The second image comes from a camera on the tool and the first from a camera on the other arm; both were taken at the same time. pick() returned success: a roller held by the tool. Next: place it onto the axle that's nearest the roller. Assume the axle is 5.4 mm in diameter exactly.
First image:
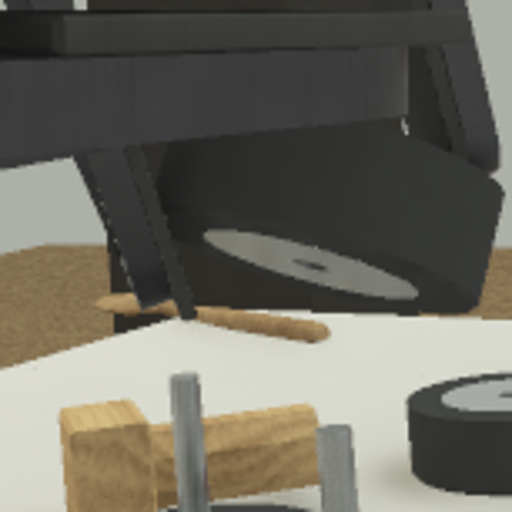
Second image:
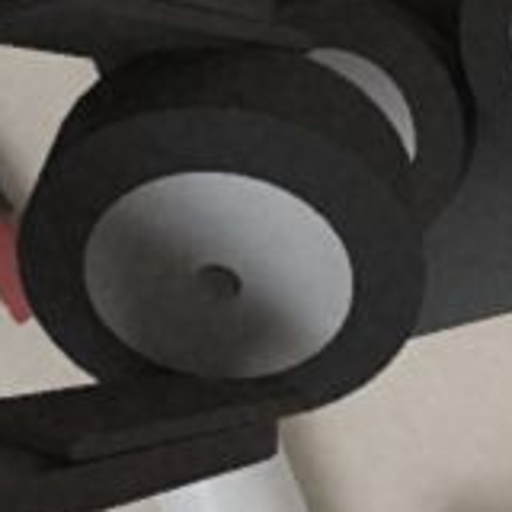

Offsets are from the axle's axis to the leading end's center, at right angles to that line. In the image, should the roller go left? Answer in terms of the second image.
Yes

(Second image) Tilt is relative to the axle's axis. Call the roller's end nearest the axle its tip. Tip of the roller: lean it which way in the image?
Right

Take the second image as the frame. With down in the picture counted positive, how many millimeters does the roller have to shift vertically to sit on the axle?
1 mm

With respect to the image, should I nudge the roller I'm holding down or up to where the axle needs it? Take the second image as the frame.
down

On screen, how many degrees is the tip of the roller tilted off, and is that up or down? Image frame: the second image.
21°, up
